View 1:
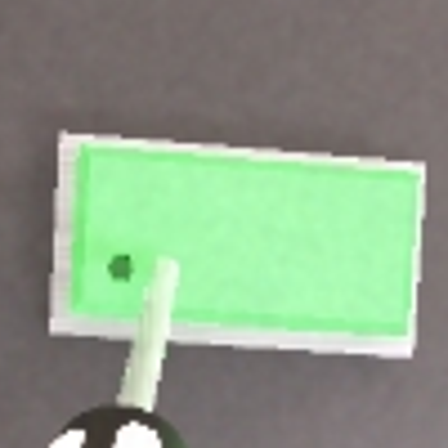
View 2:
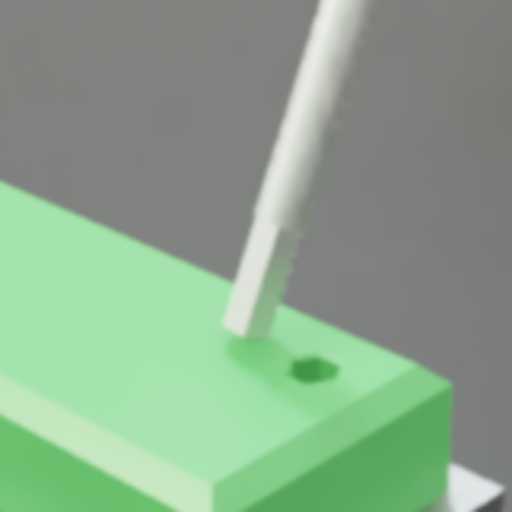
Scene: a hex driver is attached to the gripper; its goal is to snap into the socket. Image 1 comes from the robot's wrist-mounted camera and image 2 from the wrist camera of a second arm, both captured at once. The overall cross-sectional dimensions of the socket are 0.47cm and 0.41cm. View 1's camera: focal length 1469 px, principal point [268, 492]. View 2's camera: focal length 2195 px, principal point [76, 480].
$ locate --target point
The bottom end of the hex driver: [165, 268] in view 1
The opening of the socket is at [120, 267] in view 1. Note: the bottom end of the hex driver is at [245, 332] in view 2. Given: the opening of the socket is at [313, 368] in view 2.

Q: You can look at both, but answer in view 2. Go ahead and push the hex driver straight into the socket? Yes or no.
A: No. Tilt the hex driver's top 19° to the left and 11° nearer to the camera, pivoting on its bottom. Twist it 5° clockwise, as seen from its top. Shift the hex driver 5.4 mm to the right and 4.8 mm nearer to the camera. Then slide it straight in.
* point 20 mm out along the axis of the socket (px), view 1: [124, 257]
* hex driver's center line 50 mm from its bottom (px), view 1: [141, 377]
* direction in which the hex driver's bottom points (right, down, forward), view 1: [0.00, -0.42, 0.91]
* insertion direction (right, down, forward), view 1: [-0.13, -0.08, 0.99]
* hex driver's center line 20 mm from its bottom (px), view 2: [318, 103]
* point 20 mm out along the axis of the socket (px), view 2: [308, 143]
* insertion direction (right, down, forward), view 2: [0.08, 0.83, 0.55]
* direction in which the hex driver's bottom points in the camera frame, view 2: [-0.26, 0.88, 0.39]
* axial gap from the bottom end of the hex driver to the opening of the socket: 0.9 mm
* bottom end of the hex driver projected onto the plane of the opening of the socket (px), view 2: [246, 340]
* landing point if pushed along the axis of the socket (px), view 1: [165, 268]
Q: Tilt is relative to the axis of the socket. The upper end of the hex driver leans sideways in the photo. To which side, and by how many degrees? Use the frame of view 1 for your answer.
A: Left, 7°
